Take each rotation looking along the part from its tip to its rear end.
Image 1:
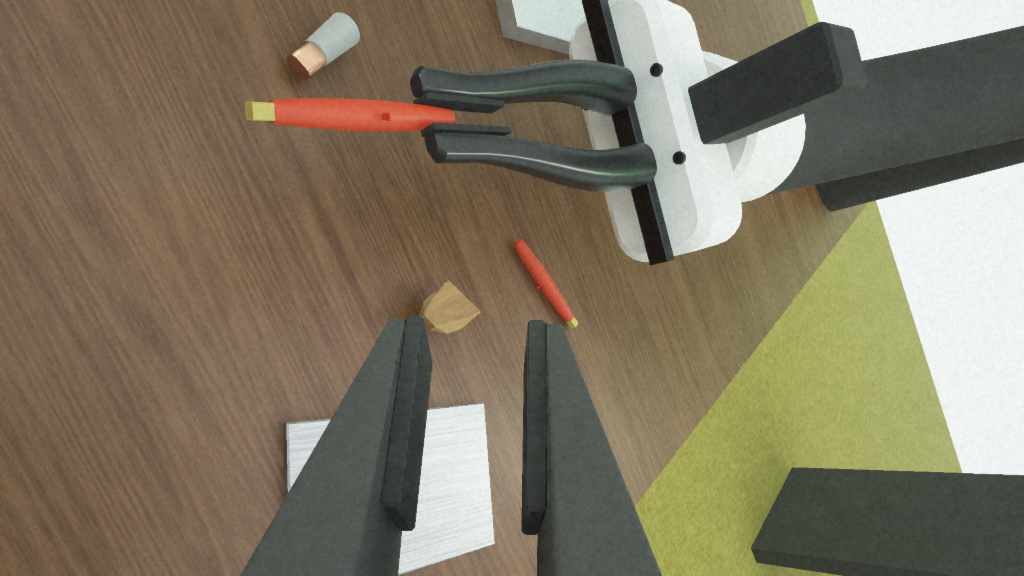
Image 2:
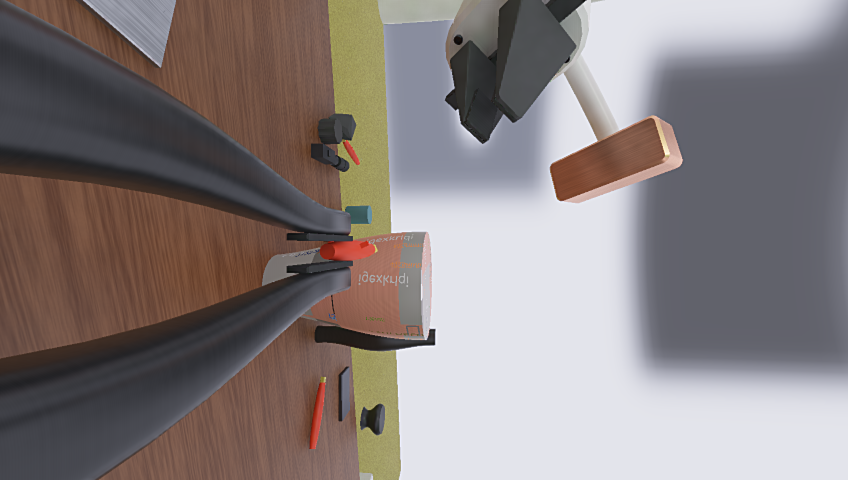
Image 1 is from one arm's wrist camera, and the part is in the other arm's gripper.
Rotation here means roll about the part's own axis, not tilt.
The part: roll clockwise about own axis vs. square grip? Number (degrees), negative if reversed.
24
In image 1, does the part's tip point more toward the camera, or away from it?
Toward
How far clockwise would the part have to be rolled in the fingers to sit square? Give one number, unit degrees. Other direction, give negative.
-24
